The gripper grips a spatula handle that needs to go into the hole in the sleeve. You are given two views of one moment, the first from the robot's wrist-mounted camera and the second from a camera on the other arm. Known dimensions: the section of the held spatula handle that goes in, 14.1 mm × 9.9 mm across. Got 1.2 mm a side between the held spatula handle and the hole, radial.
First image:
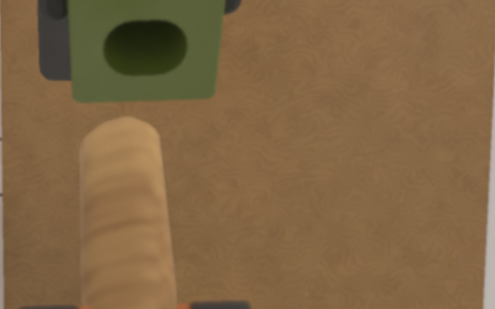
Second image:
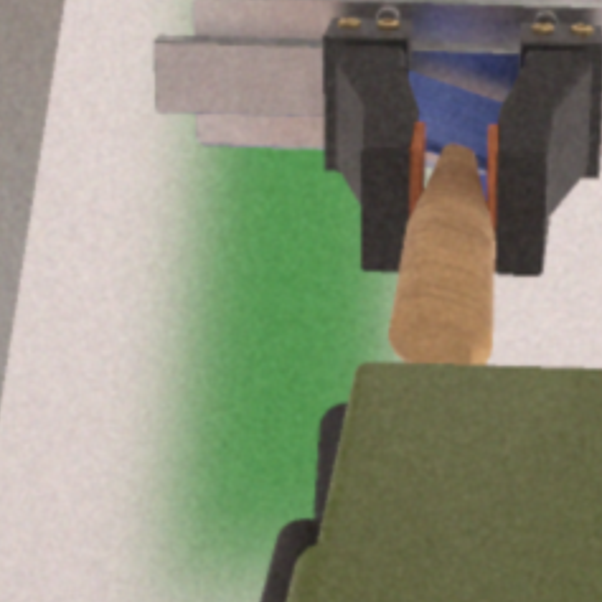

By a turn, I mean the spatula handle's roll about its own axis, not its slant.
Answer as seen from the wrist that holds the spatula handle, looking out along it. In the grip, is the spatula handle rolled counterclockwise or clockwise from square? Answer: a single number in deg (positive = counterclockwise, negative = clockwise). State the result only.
17.8
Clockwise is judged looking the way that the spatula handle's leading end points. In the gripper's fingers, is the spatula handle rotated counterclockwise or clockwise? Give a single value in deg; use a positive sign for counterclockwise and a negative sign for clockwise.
17.8
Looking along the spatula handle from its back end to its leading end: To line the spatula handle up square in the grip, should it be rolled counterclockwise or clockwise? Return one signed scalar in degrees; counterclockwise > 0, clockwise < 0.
-17.8
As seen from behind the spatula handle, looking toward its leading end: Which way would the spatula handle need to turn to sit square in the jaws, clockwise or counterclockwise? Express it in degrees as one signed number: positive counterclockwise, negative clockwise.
-17.8
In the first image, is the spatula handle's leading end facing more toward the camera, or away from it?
away
